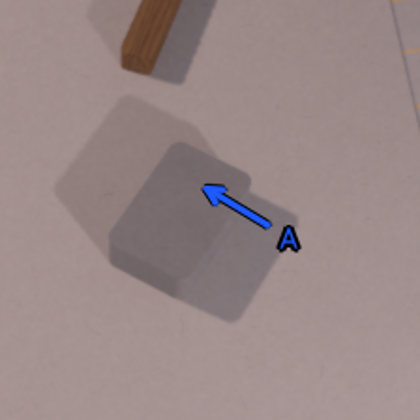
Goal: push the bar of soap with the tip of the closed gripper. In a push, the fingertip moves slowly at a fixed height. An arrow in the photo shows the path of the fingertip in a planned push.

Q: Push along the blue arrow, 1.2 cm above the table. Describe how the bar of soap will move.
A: It slides, and turns counterclockwise by about 30° (seen from above).
